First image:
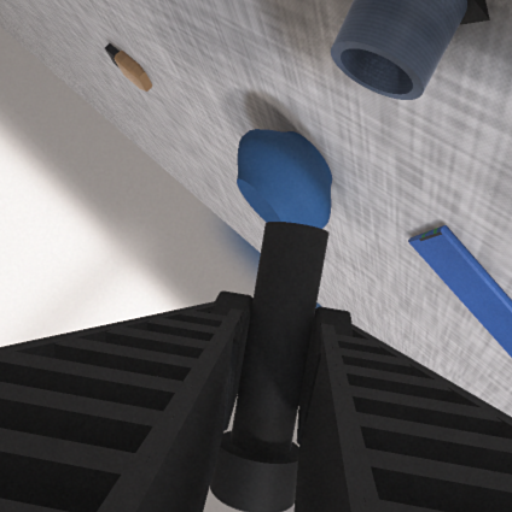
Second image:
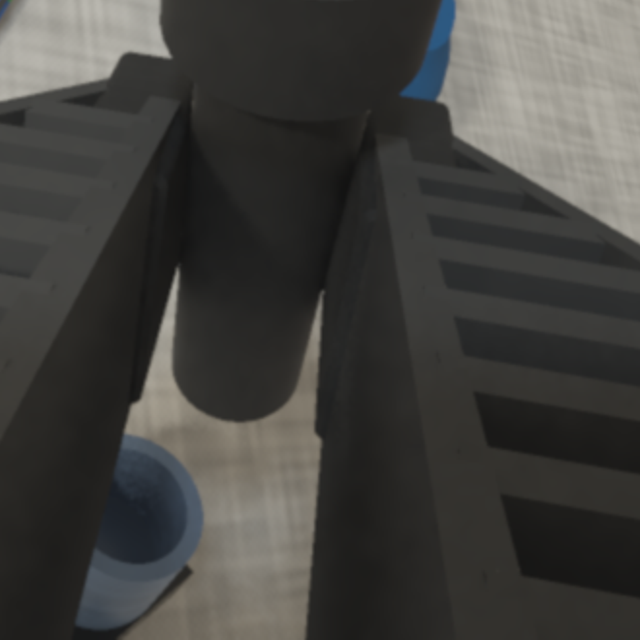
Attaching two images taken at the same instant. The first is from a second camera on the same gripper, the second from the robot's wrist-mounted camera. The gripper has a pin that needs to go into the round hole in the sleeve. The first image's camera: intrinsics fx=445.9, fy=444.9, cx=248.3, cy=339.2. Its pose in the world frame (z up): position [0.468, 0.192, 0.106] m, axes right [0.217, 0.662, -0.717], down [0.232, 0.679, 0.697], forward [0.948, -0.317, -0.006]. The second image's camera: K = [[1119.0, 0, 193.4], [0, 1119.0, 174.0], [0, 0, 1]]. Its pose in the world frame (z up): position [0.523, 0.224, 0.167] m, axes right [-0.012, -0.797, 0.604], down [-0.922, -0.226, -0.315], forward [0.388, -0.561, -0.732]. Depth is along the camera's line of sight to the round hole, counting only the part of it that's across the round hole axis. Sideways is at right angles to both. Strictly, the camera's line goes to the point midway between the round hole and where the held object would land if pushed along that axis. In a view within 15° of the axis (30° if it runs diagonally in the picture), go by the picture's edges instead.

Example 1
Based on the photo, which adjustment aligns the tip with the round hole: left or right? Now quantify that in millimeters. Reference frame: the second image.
0.3 mm left
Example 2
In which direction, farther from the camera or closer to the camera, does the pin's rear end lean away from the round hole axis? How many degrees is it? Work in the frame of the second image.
13° closer
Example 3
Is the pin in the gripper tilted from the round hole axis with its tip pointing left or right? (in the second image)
right
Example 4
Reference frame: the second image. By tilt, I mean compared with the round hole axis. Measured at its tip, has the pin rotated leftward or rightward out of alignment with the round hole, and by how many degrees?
Rightward, 13°
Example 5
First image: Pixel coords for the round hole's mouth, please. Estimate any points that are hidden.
(376, 72)
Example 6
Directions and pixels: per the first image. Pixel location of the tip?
(297, 228)
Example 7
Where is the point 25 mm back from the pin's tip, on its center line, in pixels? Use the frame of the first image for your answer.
(276, 352)
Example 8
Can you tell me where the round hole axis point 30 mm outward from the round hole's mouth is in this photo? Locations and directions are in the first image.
(299, 226)
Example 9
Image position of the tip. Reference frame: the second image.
(235, 363)
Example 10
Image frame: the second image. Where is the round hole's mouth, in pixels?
(130, 504)
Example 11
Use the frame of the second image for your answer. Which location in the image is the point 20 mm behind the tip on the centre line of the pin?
(256, 242)
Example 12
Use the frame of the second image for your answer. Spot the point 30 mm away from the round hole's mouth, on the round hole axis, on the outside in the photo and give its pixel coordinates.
(230, 365)
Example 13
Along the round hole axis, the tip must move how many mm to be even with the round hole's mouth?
30.5 mm
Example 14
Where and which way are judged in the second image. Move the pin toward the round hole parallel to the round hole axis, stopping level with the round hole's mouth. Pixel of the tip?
(132, 505)
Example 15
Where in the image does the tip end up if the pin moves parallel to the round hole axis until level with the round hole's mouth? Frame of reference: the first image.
(374, 71)
